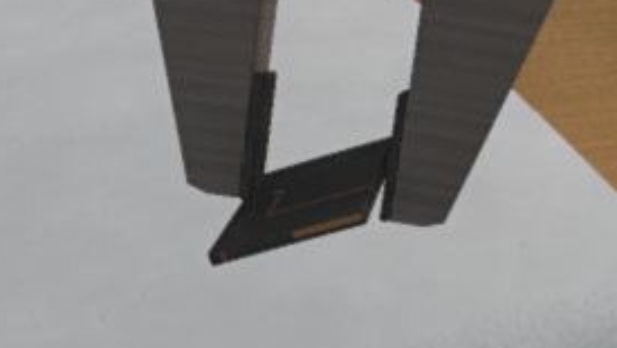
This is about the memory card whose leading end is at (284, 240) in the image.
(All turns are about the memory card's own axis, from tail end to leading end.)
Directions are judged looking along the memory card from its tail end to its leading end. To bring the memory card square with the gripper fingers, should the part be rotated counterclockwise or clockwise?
counterclockwise
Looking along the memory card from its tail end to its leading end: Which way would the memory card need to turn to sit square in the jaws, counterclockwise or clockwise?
counterclockwise
